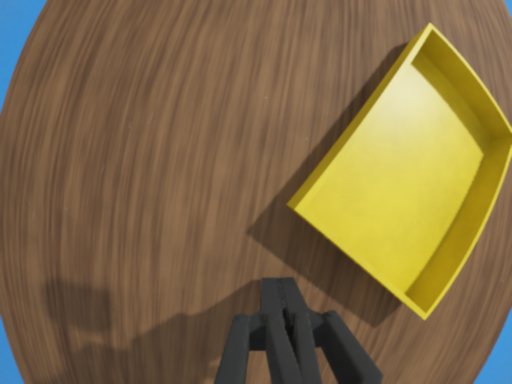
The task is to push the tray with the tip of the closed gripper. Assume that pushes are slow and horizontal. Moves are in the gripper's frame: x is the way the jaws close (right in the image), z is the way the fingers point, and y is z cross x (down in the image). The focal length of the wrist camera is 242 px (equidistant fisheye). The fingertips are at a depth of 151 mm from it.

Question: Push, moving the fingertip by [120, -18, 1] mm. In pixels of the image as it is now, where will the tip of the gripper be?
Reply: [428, 251]

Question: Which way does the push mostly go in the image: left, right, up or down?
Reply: right

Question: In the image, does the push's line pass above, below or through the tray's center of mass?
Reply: Below it

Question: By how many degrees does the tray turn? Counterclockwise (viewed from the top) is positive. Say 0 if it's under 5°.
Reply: 27

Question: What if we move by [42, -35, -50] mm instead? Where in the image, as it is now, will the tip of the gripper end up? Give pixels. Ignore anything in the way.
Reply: [378, 263]
